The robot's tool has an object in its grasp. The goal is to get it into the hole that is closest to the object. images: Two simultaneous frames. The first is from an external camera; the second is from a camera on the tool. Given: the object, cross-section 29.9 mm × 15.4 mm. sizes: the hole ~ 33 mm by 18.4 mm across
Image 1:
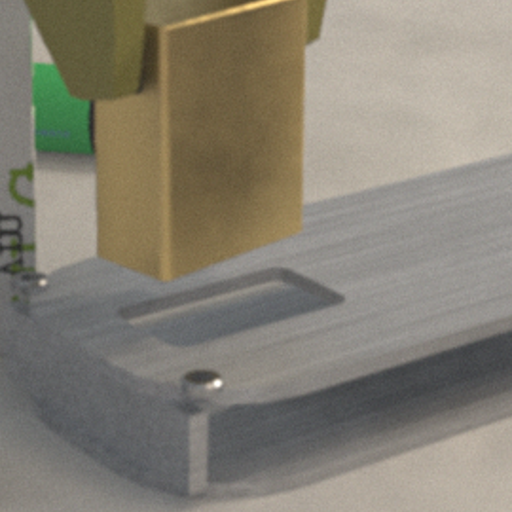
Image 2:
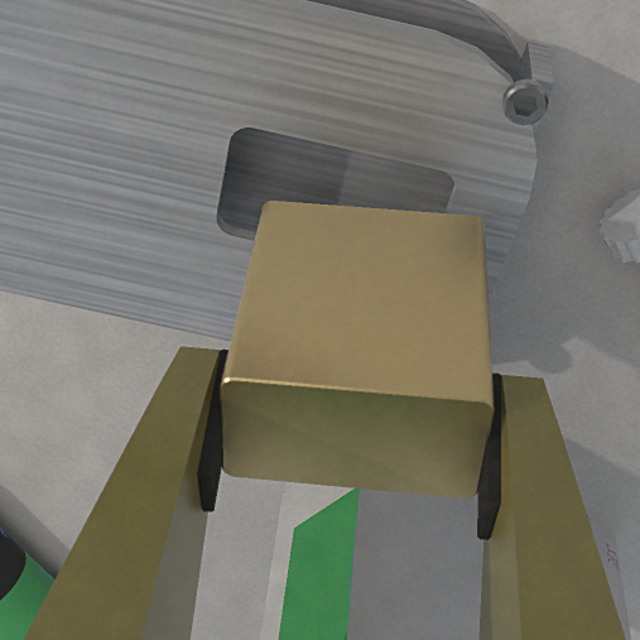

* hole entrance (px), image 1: (231, 305)
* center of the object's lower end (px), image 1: (201, 243)
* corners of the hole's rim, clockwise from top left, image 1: (108, 310), (280, 264), (353, 300), (177, 350)
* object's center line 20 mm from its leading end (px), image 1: (201, 116)
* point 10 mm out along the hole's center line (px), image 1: (232, 244)
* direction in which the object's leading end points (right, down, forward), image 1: [-0.01, 0.95, 0.32]
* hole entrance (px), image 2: (332, 204)
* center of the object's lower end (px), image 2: (369, 255)
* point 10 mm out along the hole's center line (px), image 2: (327, 241)
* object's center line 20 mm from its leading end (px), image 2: (361, 344)
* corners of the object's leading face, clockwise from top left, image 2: (262, 199), (486, 215), (470, 309), (261, 292)
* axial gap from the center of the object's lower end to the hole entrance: 11.6 mm
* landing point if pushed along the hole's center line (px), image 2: (373, 211)
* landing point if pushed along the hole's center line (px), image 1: (201, 315)
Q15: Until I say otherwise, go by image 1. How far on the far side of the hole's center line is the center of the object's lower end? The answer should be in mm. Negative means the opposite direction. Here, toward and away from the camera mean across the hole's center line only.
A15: -3.8
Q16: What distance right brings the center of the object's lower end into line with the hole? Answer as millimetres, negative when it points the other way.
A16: 4.7
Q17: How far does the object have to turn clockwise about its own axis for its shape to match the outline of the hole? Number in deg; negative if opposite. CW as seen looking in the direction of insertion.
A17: 10
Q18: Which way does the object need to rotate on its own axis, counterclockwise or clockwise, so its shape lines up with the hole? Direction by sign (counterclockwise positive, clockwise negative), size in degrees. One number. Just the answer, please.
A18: -10
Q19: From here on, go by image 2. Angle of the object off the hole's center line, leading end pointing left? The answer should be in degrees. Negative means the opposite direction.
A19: 0
